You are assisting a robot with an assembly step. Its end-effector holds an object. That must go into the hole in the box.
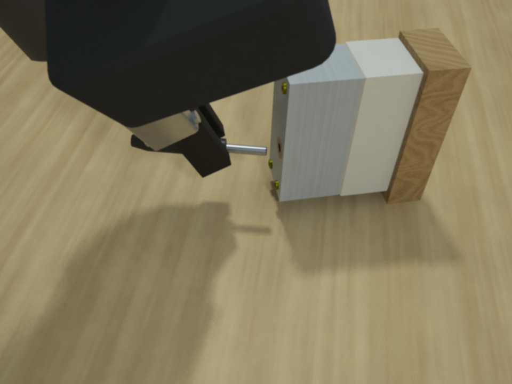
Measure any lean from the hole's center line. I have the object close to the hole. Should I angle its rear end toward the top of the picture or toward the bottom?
Bottom
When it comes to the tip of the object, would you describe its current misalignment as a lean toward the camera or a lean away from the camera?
Toward
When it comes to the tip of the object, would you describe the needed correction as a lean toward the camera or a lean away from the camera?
Away
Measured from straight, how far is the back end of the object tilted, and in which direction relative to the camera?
11°, away from the camera
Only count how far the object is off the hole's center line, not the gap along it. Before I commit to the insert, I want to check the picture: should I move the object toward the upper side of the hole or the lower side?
Move it toward the upper side in the picture.
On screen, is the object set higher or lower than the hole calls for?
lower
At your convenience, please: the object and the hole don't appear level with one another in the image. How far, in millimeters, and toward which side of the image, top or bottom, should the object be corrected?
Toward the top, 1.1 mm
